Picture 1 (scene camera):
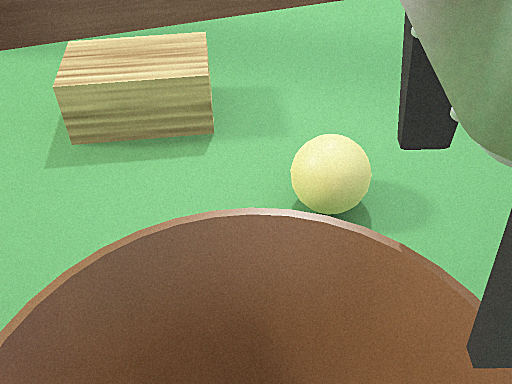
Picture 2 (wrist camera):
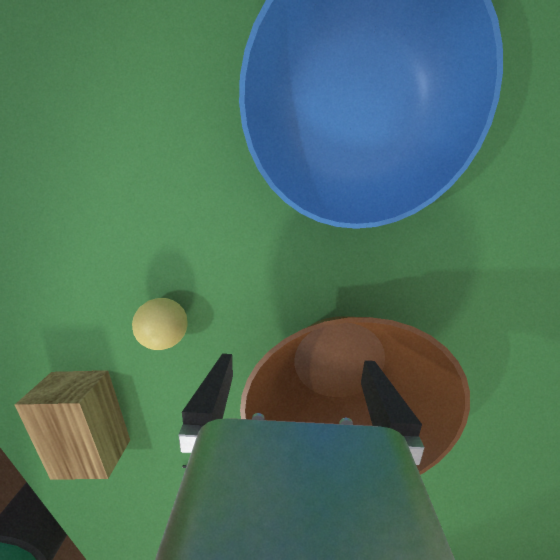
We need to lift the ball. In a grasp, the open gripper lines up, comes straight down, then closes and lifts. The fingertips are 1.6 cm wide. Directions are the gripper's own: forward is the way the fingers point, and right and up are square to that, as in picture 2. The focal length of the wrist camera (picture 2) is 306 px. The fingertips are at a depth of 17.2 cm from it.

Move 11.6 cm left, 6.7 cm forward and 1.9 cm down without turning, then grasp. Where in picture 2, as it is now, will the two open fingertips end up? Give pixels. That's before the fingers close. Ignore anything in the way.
(102, 324) and (193, 328)

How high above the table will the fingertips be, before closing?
2.6 cm

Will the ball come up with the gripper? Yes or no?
Yes
